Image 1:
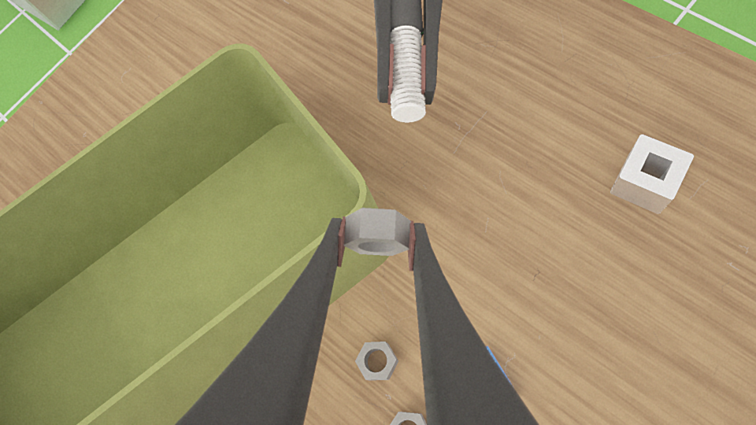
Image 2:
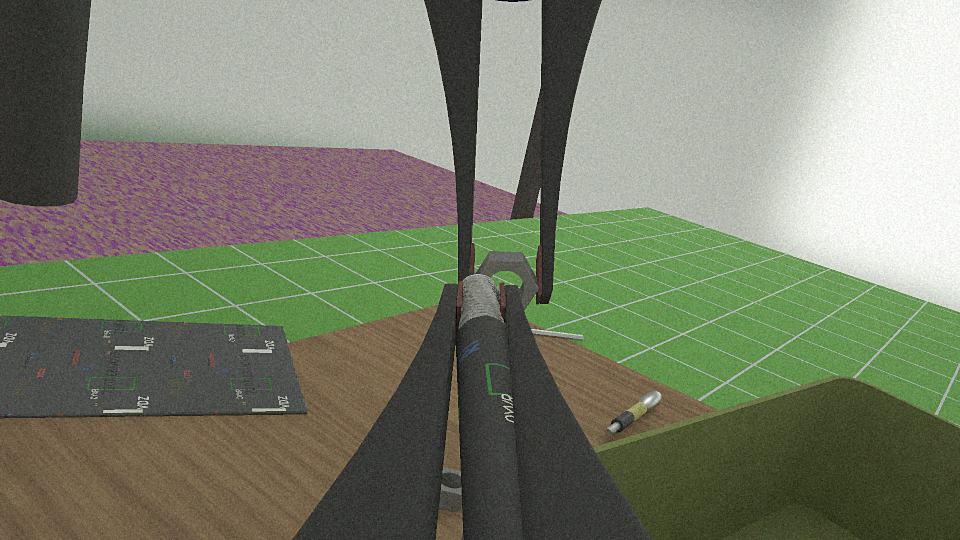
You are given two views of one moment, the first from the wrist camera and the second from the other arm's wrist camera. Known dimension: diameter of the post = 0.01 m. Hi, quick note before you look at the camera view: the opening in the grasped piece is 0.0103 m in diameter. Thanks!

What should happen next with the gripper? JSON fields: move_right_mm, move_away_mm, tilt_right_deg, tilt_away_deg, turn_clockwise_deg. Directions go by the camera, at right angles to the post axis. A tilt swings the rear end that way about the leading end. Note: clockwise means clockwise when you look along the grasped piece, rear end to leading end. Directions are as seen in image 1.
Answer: {"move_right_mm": 9.6, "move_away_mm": -8.4, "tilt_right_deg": 5, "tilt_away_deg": 0, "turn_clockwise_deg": 0}
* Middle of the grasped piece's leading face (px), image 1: (378, 218)
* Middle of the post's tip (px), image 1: (408, 114)
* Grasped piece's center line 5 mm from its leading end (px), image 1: (377, 235)
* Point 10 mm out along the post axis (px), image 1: (410, 146)
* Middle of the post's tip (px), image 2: (477, 293)
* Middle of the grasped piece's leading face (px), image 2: (505, 288)
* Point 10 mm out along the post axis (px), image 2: (475, 278)
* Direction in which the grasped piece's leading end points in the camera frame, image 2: [-0.03, 0.32, -0.95]
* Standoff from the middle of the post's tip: 27.8 mm
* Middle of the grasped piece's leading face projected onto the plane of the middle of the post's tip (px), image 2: (515, 328)
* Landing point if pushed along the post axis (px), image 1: (376, 129)
